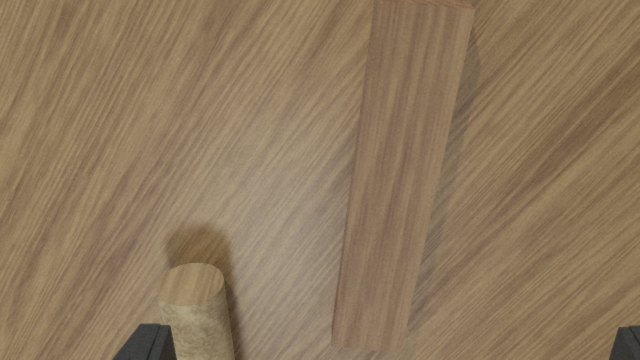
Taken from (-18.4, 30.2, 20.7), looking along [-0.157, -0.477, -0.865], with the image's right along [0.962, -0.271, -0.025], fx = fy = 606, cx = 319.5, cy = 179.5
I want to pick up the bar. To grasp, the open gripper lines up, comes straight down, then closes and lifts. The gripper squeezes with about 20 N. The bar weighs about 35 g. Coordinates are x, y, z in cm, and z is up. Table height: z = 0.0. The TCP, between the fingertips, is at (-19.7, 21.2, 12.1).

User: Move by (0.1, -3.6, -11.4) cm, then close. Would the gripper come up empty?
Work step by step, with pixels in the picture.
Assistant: Open fingertips: (280, 197) and (500, 197)
Their height above the table: 0.6 cm
Way in: clear.
The fingers overlap it by 0.6 cm from their tips.
Width at the pads: 3.2 cm
Once gripped, the pads press on it about 5° from head-on.
Weight: about 35 g
Center of mass: (390, 197), 0.0 cm horizontally from the middle of where it's gripped
The pads can hold that.
Answer: No.

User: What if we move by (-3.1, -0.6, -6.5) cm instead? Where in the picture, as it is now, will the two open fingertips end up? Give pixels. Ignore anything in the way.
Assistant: (138, 224) and (418, 224)

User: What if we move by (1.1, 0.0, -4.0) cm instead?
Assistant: (250, 226) and (591, 225)
